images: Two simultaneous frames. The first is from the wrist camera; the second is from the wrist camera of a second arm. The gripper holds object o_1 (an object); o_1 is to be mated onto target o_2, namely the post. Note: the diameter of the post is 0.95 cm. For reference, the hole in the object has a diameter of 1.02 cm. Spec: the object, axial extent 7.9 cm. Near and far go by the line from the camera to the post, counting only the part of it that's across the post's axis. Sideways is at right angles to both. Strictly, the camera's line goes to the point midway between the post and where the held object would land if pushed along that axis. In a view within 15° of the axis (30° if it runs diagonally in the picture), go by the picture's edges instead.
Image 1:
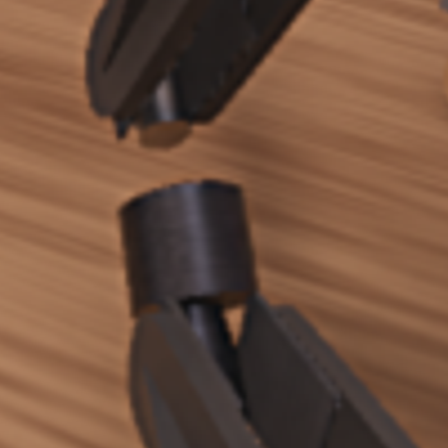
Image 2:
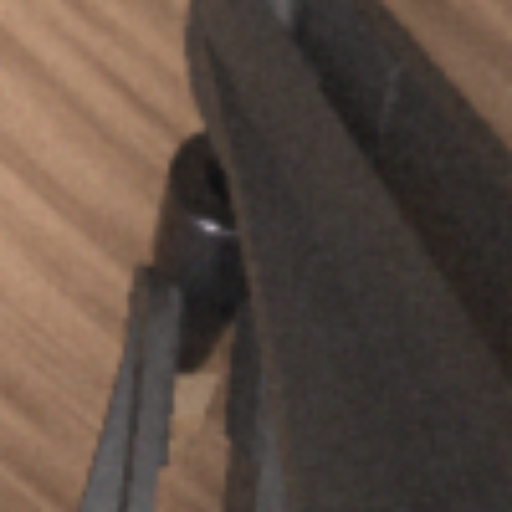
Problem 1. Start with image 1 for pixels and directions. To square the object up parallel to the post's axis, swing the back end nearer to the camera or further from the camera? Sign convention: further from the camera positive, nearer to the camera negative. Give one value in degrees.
-10.4
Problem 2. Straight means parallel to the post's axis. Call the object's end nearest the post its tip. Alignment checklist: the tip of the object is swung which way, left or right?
right
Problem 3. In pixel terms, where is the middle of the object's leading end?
(180, 201)
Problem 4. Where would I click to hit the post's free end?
(165, 135)
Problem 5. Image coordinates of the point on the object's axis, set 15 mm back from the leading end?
(193, 291)
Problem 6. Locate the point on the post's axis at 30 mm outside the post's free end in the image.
(201, 300)
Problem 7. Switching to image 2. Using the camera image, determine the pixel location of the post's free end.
(255, 106)
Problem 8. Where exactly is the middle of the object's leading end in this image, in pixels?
(240, 176)
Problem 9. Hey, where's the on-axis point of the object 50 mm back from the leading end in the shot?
(183, 355)
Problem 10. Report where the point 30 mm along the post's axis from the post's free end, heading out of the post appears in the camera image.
(219, 264)
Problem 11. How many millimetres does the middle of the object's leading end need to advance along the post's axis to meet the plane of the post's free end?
12.5 mm
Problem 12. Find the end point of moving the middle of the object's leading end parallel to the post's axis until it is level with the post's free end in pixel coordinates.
(255, 106)
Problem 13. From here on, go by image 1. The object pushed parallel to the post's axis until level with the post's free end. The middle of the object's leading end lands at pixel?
(165, 135)
